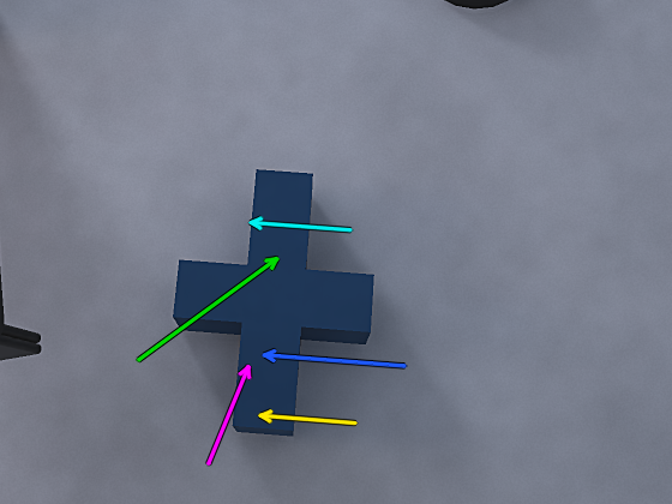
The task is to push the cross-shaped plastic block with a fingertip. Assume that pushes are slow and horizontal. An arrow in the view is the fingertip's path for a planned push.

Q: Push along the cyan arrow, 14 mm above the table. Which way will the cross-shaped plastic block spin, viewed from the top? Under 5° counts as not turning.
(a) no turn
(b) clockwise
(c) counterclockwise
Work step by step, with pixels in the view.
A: The push goes from (350, 230) to (251, 222).
In the view, it goes mostly left.
The center of mass is at (274, 303).
The push's line passes above the center of mass.
Pushing left, above the center of mass, turns it counterclockwise.
Answer: c
